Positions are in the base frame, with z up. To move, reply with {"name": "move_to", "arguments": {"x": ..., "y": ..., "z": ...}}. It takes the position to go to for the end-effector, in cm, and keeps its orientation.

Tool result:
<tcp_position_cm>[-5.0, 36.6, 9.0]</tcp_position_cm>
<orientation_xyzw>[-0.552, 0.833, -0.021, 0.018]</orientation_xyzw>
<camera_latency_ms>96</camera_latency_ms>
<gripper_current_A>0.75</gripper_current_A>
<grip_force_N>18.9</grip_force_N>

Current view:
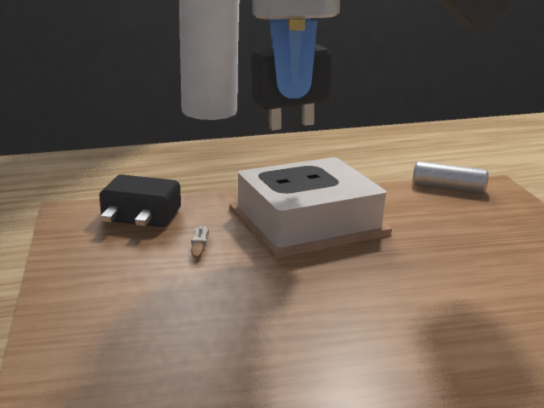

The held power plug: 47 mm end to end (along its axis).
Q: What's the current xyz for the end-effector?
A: [-5.0, 36.6, 9.0]
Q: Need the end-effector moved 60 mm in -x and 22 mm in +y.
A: {"name": "move_to", "arguments": {"x": -11.0, "y": 38.8, "z": 9.0}}
